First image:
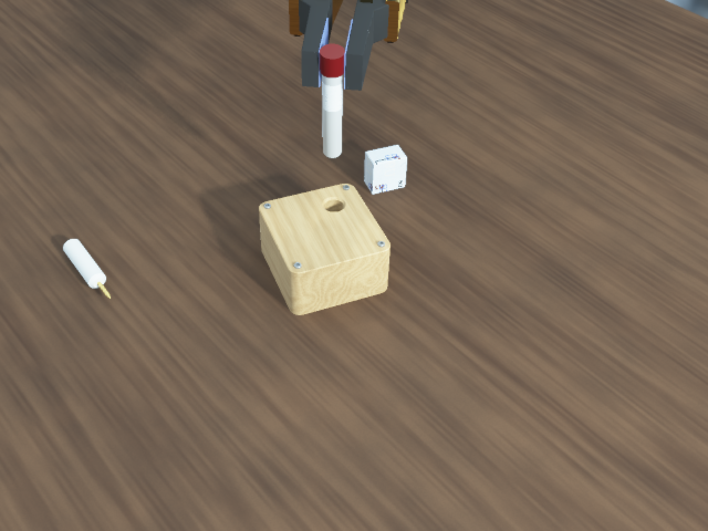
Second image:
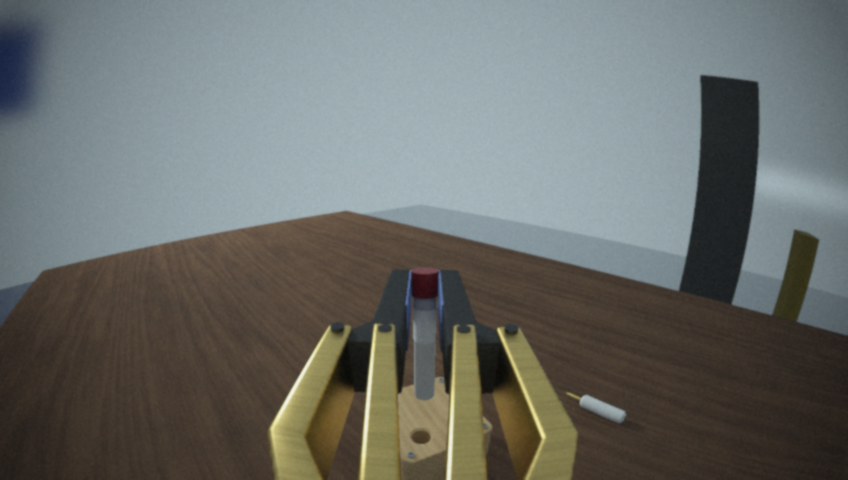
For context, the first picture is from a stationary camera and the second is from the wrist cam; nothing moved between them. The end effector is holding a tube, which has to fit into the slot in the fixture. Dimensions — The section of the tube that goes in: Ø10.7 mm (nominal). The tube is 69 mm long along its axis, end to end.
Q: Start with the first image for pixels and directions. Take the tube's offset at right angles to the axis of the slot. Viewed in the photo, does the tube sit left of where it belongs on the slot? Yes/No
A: Yes
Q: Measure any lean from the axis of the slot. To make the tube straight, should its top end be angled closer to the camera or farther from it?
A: It should be angled farther from the camera.
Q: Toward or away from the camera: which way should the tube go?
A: Toward the camera
